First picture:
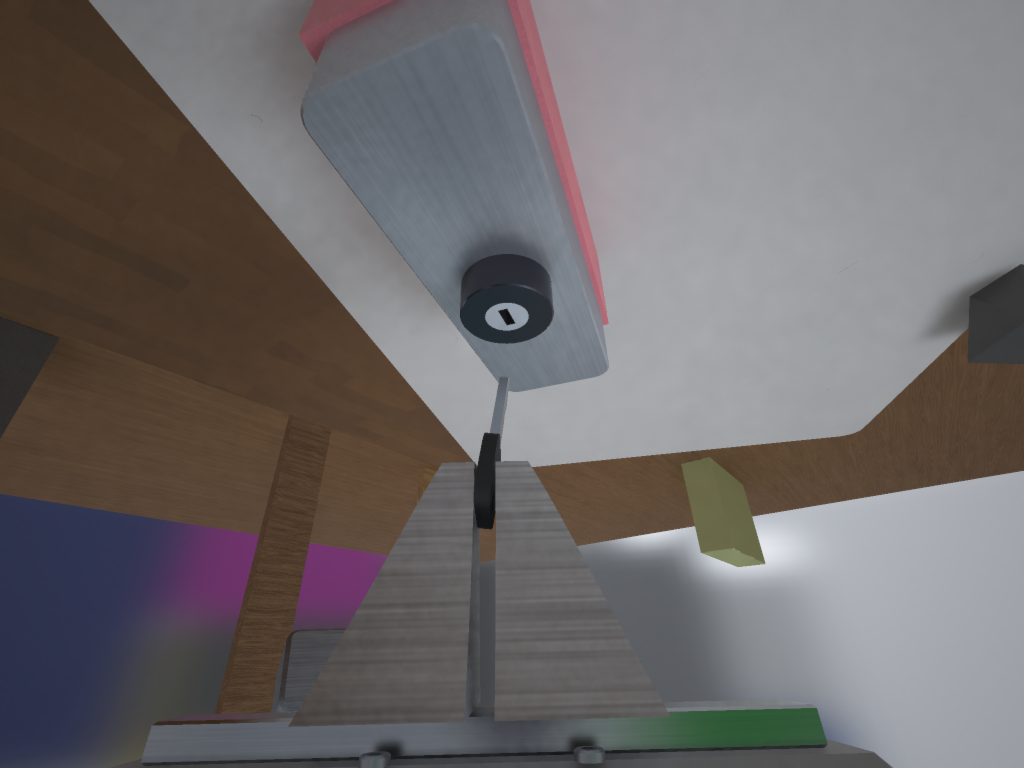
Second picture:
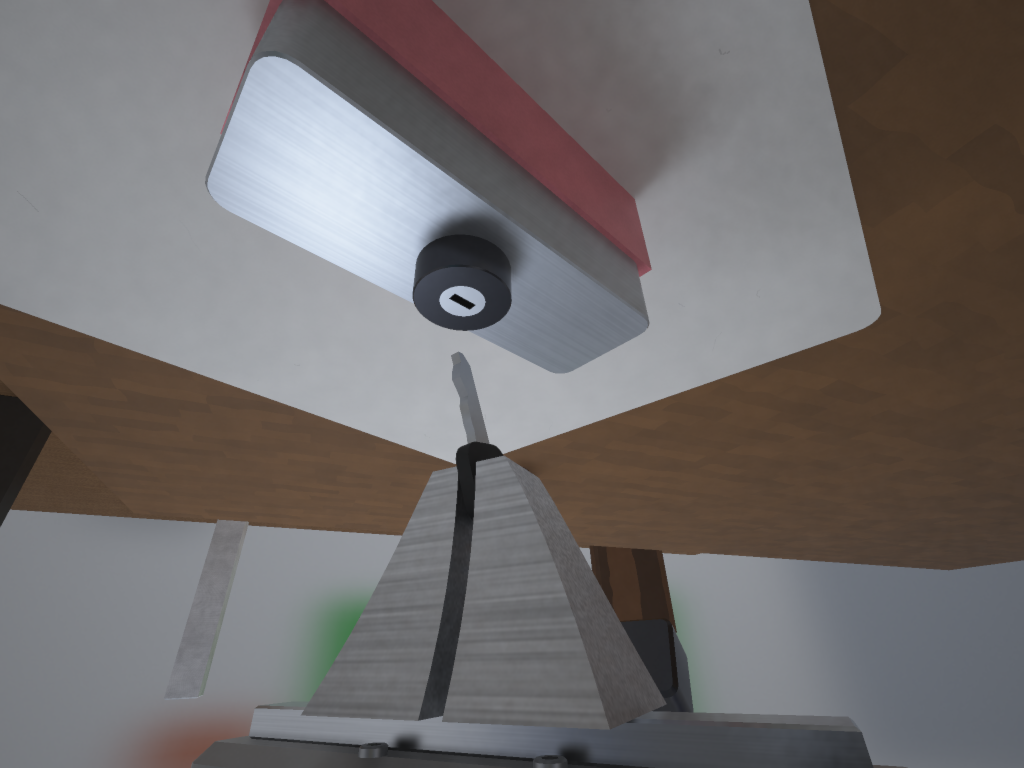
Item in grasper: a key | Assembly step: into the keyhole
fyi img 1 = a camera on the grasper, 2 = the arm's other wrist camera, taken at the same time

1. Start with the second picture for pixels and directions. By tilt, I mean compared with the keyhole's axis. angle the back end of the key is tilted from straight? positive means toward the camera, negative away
-8°
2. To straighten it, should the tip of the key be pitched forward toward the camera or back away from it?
The tip should be pitched back away from the camera.
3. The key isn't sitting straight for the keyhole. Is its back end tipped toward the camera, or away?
Away
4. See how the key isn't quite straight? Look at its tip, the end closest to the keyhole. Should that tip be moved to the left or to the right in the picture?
Right
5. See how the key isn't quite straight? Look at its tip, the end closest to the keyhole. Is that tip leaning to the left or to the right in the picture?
Left
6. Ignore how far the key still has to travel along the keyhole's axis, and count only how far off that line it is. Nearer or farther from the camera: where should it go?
farther
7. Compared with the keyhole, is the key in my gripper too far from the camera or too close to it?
It's too close to the camera.
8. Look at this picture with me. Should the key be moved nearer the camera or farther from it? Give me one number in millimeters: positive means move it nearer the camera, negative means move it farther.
-2.7 mm
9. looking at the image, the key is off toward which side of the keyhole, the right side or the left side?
the left side
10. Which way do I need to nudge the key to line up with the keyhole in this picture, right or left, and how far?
Right, 0.9 mm
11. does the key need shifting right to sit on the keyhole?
yes
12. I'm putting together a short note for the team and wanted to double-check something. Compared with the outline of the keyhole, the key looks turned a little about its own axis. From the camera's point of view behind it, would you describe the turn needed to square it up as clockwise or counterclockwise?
Counterclockwise
